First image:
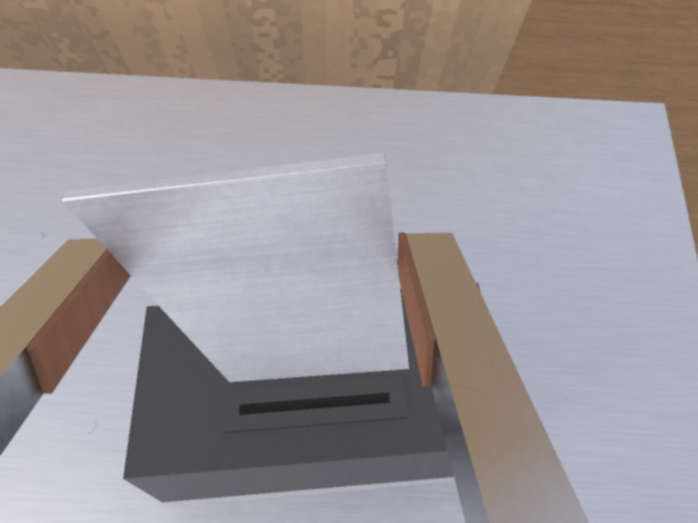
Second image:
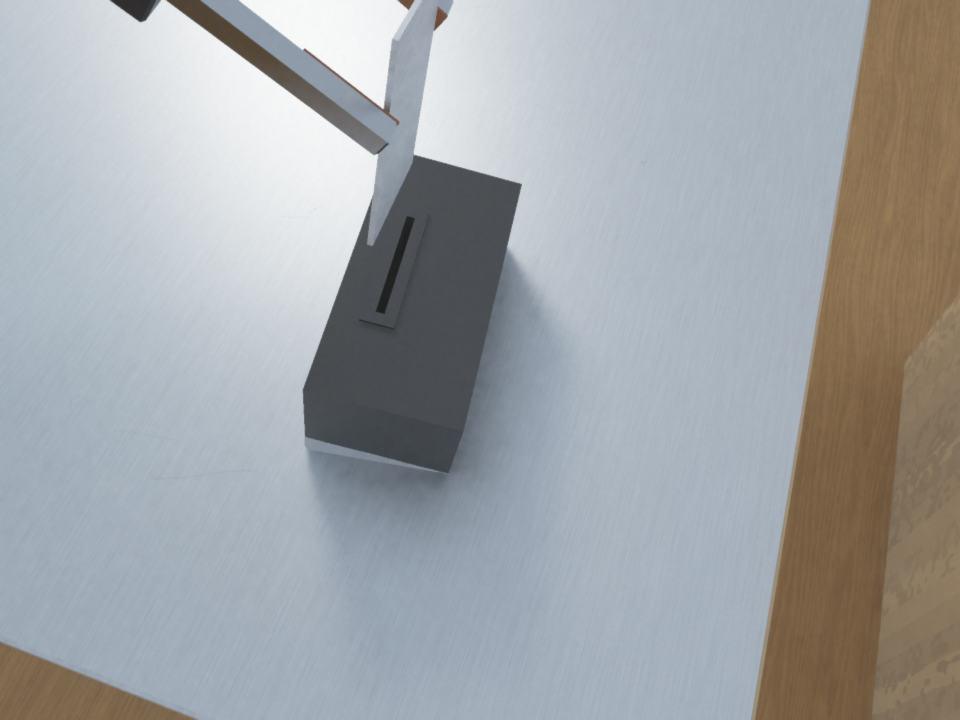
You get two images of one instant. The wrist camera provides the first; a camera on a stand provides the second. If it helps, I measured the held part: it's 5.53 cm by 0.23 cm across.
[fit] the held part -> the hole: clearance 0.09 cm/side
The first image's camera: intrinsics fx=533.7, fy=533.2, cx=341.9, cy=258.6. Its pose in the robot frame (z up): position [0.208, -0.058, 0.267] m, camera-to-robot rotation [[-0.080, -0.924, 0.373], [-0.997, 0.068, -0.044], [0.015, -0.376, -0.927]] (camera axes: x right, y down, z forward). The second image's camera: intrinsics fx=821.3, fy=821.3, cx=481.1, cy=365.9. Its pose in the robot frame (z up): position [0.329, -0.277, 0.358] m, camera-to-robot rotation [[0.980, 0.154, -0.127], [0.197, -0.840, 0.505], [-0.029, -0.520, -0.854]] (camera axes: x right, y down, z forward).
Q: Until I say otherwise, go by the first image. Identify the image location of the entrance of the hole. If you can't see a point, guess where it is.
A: (314, 403)
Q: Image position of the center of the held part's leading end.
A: (317, 372)
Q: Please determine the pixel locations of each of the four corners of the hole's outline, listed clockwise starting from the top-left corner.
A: (239, 404), (388, 392), (390, 402), (238, 415)
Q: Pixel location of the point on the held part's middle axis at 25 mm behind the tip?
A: (300, 338)
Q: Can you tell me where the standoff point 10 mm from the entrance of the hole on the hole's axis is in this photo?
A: (313, 394)
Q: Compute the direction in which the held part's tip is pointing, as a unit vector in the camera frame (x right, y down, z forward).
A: [0.14, 0.54, 0.83]
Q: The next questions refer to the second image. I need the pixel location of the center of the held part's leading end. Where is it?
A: (390, 201)
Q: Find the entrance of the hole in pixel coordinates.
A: (396, 263)
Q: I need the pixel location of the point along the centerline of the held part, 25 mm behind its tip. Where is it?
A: (397, 153)
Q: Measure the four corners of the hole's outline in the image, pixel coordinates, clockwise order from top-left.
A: (406, 215), (415, 218), (384, 314), (375, 311)
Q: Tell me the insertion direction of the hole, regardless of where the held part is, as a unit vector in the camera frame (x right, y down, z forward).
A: [-0.17, 0.48, 0.86]
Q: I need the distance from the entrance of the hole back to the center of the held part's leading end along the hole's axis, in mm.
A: 44
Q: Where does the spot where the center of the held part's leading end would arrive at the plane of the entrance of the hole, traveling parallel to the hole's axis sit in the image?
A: (383, 264)
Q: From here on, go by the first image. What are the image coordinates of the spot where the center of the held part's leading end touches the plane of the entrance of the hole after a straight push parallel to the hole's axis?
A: (322, 416)
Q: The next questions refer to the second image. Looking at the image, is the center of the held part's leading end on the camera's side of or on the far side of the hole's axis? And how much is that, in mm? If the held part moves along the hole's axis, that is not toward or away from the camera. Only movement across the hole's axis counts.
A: 2 mm to the camera's side
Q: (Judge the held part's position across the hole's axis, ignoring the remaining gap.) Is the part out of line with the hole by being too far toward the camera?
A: Yes
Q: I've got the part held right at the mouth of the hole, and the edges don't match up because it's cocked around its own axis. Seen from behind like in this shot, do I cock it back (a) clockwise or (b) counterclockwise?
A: b
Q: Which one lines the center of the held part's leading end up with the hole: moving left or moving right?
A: right
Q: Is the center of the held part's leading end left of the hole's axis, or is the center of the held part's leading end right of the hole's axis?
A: left
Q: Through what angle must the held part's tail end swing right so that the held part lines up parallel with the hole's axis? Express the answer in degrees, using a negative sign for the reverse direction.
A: -1
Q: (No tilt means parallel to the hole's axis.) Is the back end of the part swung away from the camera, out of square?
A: Yes
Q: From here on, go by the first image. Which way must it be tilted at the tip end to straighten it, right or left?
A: left
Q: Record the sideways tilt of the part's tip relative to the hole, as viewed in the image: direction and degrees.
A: Right, 8°
